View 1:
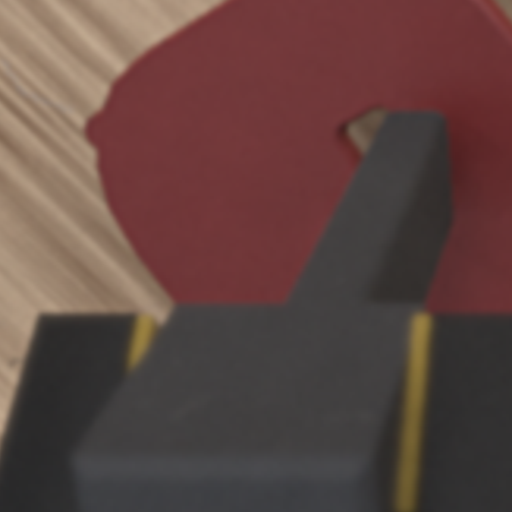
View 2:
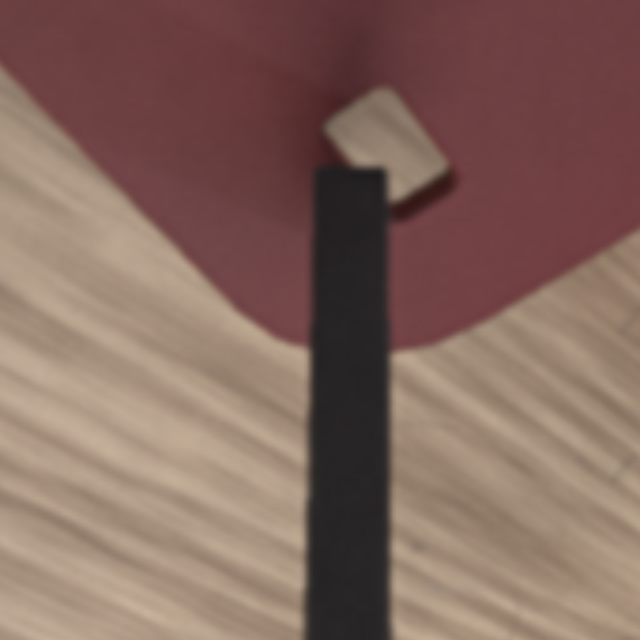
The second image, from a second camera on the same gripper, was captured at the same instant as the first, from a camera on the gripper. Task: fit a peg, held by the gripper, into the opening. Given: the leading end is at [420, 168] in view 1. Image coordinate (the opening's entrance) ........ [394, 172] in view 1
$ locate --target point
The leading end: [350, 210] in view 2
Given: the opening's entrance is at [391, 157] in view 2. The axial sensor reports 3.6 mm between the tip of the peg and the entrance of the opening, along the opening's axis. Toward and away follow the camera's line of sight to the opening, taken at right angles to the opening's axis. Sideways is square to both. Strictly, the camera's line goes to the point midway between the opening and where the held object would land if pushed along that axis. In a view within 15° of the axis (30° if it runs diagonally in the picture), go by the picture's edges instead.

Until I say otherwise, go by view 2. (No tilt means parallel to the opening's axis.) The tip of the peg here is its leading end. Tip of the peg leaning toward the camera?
Yes
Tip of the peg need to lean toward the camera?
No
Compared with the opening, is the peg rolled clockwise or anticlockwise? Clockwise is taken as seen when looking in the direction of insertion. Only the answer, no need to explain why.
Clockwise
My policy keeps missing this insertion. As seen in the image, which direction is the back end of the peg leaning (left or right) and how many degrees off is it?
Left, 14 degrees
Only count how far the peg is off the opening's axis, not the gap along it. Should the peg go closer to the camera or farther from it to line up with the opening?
Closer
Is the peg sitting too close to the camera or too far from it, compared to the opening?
Too far
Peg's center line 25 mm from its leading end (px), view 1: [385, 248]
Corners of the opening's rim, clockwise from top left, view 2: [319, 132], [388, 86], [460, 182], [394, 224]
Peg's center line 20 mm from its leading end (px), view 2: [349, 377]
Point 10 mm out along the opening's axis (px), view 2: [416, 225]
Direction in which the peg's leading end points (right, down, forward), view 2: [0.01, -0.85, 0.52]
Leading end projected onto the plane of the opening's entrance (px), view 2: [343, 186]
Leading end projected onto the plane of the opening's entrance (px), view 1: [431, 155]
